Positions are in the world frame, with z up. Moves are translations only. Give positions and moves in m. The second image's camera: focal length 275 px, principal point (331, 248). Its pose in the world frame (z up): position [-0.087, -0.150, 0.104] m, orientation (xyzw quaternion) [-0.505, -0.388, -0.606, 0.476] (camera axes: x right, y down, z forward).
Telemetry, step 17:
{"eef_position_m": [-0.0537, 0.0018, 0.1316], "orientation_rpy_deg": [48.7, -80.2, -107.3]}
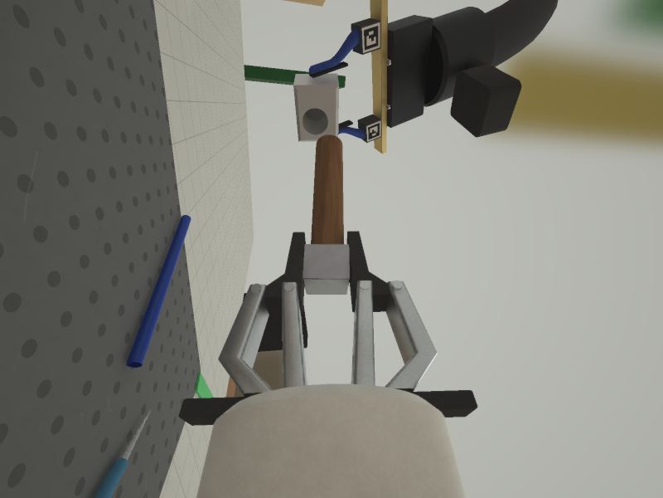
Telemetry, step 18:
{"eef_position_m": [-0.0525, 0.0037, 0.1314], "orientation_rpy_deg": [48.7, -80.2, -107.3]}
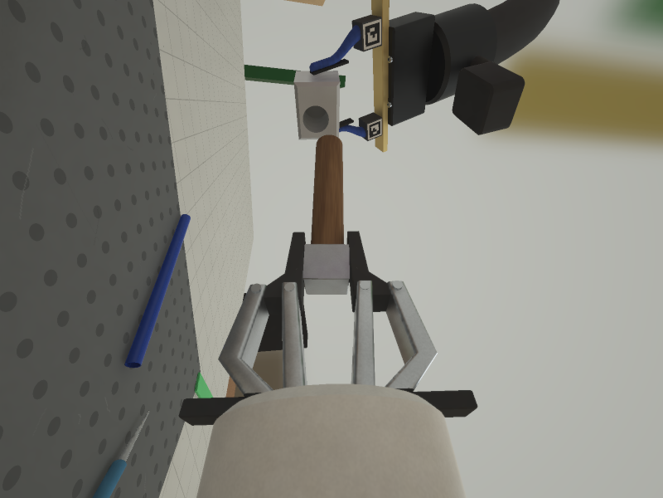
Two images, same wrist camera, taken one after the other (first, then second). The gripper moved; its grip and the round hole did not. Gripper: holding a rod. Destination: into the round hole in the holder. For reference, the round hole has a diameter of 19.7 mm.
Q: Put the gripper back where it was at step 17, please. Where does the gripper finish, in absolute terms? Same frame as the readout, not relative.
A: [-0.0537, 0.0018, 0.1316]
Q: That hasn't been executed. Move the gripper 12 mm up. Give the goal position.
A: [-0.0525, 0.0037, 0.1434]
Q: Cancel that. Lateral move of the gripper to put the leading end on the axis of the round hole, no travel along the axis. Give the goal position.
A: [-0.0606, 0.0000, 0.1208]
